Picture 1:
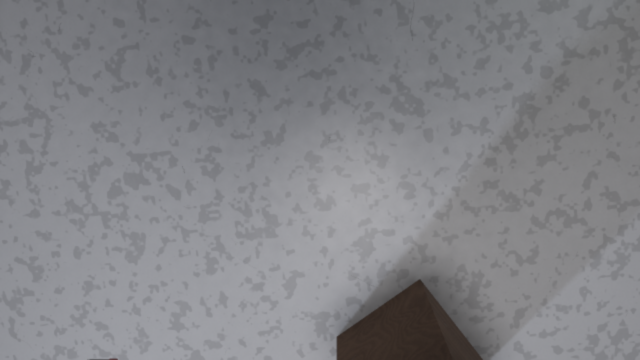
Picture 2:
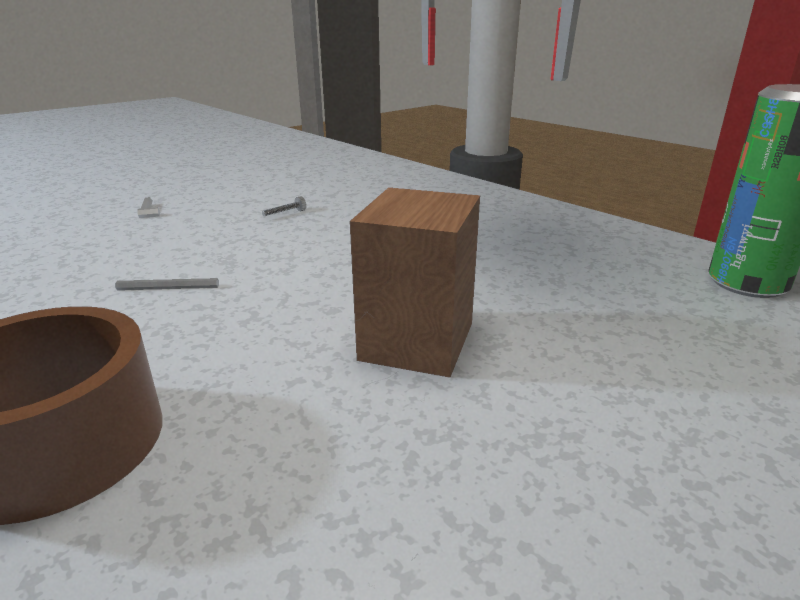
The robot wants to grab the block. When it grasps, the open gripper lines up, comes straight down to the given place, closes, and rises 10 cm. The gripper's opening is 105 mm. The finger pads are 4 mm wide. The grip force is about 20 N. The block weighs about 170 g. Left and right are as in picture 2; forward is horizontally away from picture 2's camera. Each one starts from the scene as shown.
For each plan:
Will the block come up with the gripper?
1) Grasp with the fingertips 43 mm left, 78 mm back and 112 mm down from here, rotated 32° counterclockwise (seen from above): Yes.
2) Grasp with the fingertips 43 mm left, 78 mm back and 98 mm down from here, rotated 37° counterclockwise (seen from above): Yes.
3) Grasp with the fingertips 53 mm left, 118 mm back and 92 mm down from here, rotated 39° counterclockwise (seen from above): No.
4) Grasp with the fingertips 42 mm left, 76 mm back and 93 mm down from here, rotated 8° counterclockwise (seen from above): Yes.
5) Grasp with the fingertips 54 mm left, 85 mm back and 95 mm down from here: No.
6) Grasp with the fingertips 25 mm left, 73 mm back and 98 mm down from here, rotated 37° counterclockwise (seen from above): Yes.
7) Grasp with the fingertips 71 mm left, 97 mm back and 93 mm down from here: No.
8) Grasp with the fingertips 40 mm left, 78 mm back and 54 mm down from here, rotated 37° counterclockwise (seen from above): No.
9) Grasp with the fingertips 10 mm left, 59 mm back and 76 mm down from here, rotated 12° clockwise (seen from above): No.
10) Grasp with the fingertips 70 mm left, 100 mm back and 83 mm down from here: No.
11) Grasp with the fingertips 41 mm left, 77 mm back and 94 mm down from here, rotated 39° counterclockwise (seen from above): Yes.
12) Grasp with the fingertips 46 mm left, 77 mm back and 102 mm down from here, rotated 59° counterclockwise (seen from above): Yes.
